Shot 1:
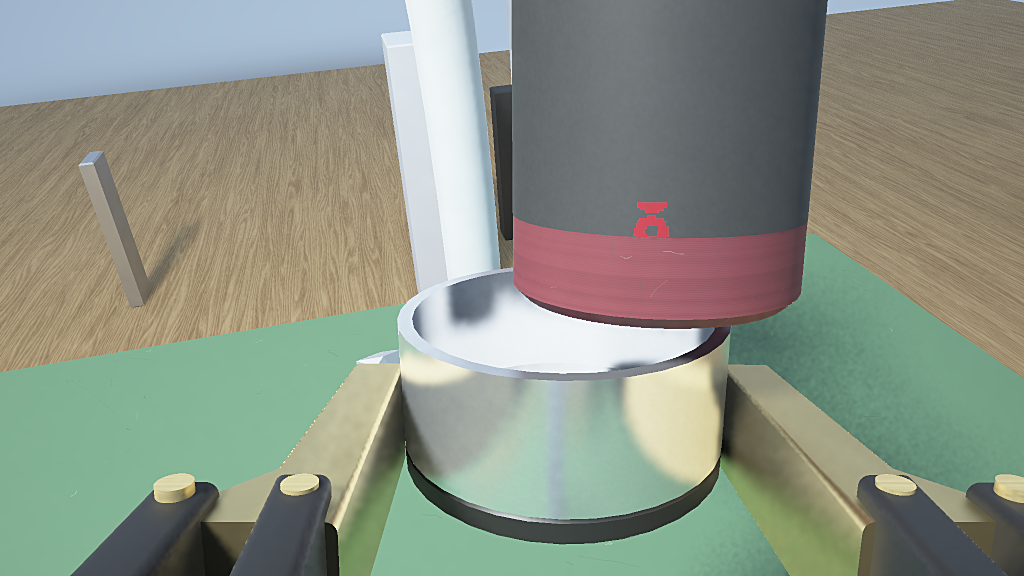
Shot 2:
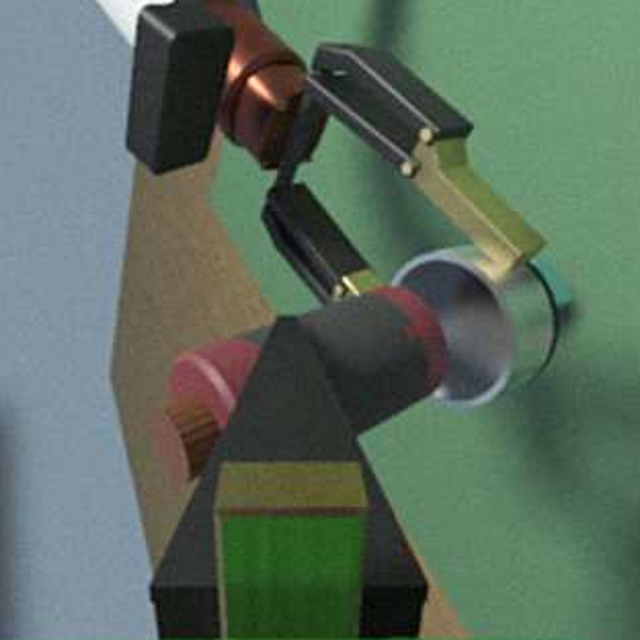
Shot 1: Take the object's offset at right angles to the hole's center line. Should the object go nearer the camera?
No
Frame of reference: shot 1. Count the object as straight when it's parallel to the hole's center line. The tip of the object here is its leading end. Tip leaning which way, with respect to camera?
Toward the camera.
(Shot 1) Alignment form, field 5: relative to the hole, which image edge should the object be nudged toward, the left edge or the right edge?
Left edge
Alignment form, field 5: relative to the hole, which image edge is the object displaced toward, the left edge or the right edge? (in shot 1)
Right edge
